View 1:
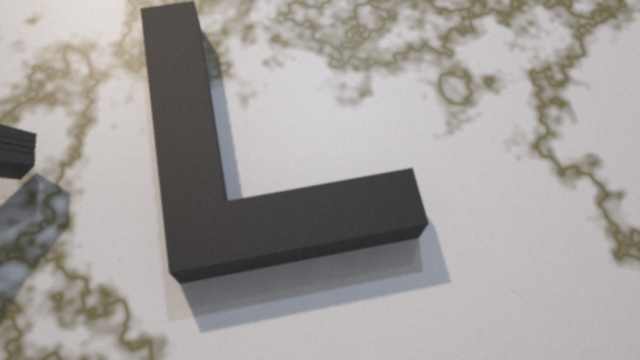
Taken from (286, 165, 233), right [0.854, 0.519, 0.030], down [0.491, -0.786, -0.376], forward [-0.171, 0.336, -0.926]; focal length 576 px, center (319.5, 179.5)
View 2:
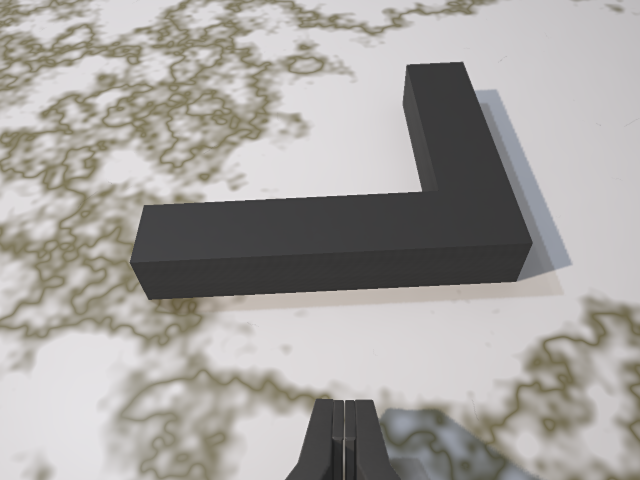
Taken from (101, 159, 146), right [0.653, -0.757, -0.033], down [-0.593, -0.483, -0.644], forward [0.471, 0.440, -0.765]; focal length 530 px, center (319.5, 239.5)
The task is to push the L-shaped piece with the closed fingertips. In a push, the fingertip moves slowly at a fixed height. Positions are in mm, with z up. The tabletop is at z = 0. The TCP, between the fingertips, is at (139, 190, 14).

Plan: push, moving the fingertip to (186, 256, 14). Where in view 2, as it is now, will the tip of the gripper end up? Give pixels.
(281, 204)

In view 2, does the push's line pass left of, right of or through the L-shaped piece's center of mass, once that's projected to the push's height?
Left of it

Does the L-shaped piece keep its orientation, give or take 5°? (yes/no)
no
